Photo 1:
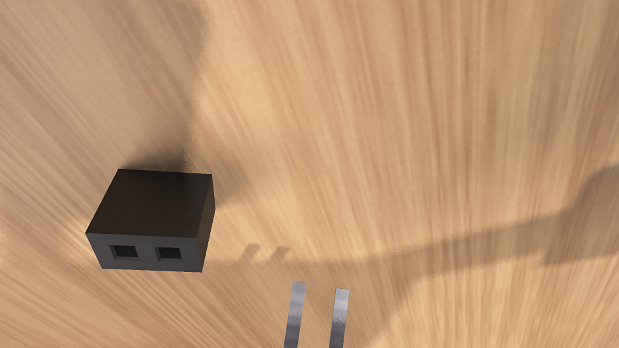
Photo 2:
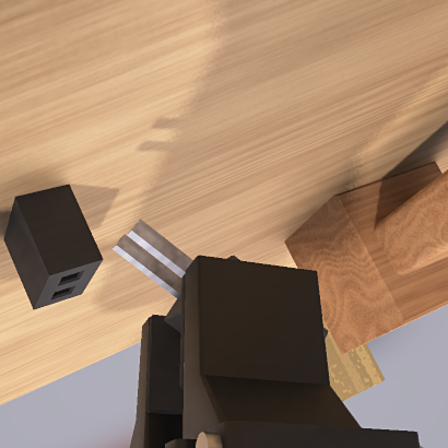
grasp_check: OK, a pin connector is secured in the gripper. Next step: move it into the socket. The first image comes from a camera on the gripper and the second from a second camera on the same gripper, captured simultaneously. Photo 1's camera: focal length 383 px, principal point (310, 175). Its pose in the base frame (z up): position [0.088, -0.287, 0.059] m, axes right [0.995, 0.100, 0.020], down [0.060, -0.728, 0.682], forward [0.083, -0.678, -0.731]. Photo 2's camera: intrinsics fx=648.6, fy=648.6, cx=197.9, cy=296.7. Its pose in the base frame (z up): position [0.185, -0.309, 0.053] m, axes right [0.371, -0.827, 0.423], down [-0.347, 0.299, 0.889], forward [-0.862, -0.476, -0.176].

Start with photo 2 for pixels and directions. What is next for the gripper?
Swing the pin connector's tail end 29° left and 20° to the near side, pivoting on its tip. Roll it 5° clockwise, as seen from its tail end. Move the pin connector 12.9 mm left and 29.9 mm to the far side. Then push it straight in.
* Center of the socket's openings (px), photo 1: (147, 254)
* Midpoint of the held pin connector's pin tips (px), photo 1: (321, 285)
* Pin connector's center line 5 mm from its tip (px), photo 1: (317, 313)
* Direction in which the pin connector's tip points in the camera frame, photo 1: [0.14, -0.96, 0.23]
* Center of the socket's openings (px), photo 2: (67, 285)
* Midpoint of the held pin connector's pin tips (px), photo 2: (125, 234)
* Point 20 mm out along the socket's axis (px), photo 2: (106, 377)
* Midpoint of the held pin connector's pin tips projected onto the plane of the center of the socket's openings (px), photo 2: (113, 208)
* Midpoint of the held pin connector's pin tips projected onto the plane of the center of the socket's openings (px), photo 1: (320, 264)
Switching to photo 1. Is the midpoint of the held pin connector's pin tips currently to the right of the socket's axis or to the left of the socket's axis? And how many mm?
32.4 mm right
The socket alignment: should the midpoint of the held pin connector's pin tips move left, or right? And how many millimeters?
32.4 mm left
